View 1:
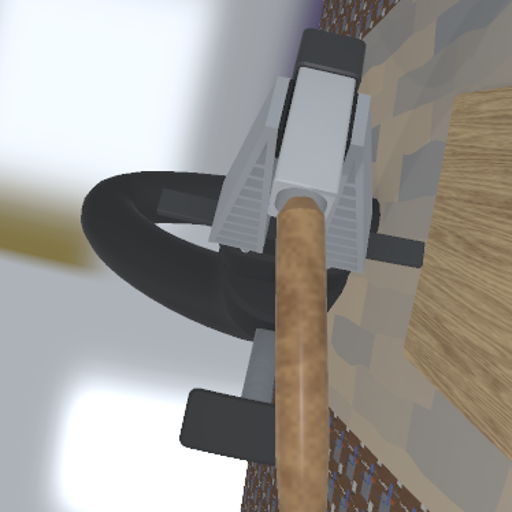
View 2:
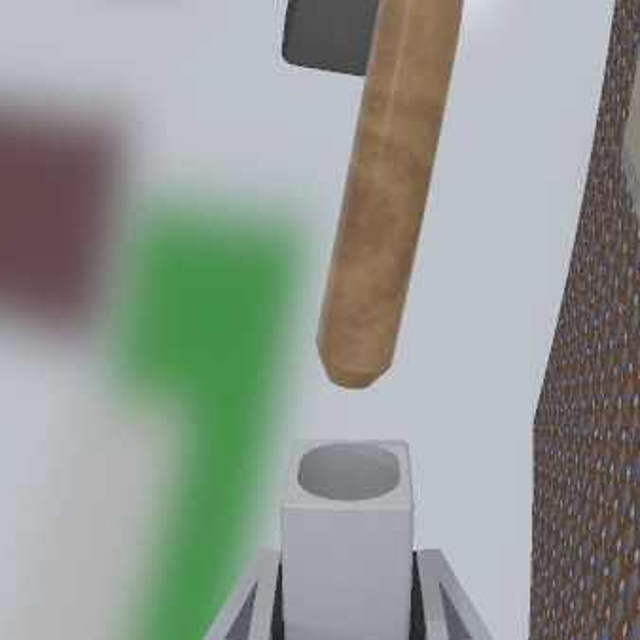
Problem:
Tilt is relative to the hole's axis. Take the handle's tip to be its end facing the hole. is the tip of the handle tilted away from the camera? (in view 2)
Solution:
yes
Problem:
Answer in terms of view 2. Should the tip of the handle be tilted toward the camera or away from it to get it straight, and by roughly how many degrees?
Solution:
Toward the camera, 5°
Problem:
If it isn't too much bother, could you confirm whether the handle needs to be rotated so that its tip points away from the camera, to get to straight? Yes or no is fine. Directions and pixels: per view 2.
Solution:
No
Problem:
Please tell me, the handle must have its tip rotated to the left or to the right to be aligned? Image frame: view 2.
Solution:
To the right.
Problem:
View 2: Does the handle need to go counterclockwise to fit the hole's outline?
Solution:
No
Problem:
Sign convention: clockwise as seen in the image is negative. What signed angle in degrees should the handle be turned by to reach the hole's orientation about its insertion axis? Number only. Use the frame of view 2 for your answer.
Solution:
-10
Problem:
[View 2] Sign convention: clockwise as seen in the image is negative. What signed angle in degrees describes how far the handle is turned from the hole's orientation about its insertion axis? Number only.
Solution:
10
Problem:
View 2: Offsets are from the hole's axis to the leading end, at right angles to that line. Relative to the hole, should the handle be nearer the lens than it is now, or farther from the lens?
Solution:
Nearer
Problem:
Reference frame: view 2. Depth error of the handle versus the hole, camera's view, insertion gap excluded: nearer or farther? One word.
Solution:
farther
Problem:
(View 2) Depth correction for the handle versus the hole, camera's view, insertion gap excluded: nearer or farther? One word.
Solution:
nearer
